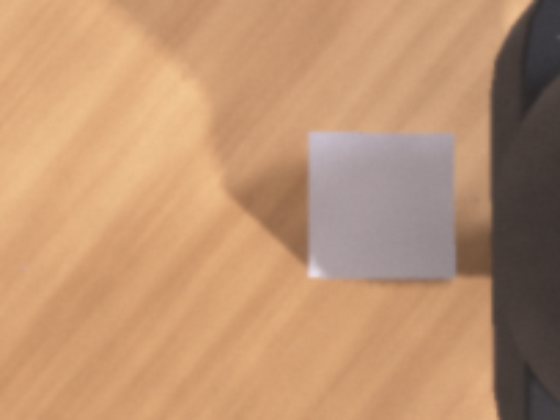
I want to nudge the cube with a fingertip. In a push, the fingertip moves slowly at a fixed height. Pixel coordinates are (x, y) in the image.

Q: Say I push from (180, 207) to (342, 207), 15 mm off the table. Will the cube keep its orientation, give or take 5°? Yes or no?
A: Yes
